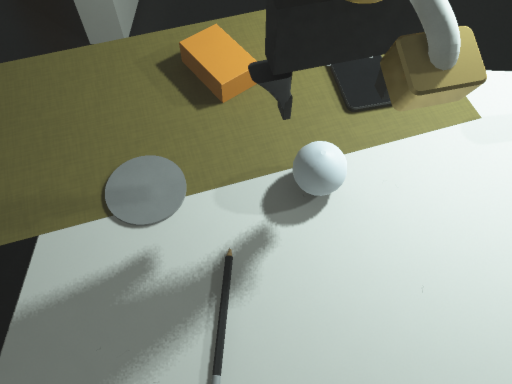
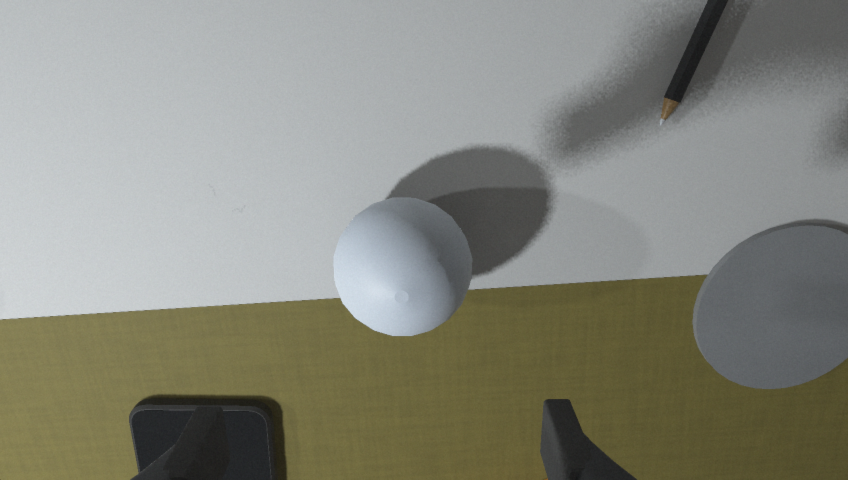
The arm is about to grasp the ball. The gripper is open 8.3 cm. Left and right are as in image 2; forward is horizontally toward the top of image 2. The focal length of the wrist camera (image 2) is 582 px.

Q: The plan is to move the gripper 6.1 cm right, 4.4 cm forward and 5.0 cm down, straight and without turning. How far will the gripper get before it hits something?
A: All the way
